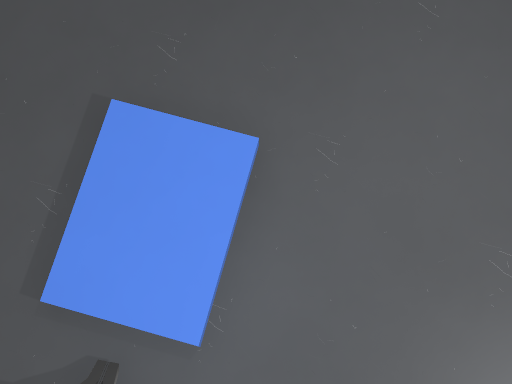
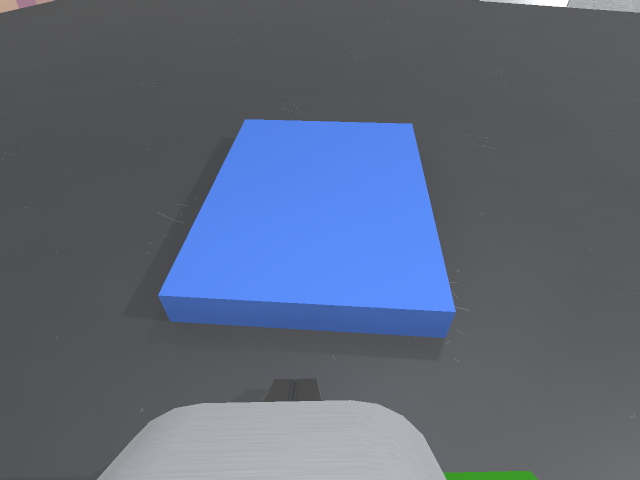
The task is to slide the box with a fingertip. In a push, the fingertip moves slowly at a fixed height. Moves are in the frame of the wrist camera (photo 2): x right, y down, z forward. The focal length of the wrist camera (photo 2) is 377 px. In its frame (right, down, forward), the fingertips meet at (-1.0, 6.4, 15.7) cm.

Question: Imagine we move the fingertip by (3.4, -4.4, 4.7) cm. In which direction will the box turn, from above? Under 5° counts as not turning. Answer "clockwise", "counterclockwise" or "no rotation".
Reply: counterclockwise
